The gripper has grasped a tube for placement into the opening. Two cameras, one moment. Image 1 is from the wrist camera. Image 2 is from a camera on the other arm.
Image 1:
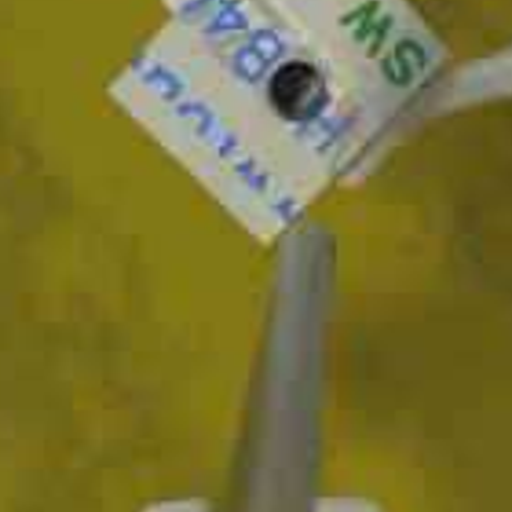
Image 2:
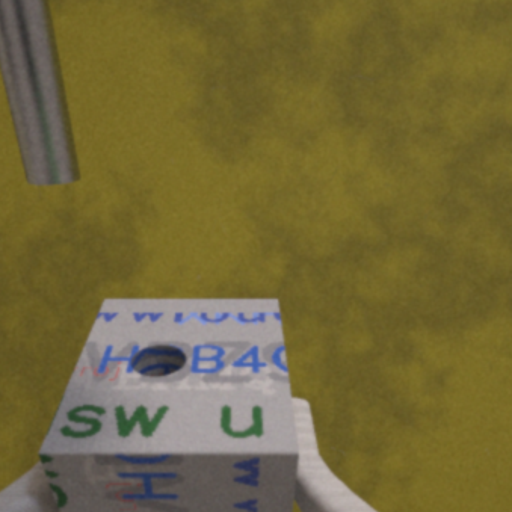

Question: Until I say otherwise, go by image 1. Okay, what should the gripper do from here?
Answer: Tilt the tube's tail end 3 degrees right and 5 degrees up in the image, pivoting on its tip. Move the tube 1.1 mm left and 23.8 mm up in the image. Then guide it straight in.
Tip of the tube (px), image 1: x=308, y=248
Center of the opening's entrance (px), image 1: x=297, y=91
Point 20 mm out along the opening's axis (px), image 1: x=298, y=96
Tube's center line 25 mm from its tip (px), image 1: x=302, y=290
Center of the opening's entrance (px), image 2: x=158, y=360
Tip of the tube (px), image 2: x=54, y=180
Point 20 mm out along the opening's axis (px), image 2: x=146, y=259
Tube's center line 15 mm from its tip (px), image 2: x=33, y=79
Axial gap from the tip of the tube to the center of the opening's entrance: 27.9 mm
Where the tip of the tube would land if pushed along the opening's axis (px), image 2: x=85, y=317
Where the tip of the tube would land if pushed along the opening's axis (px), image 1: x=306, y=224
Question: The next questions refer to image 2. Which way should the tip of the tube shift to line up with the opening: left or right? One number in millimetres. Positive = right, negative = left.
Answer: 12.8
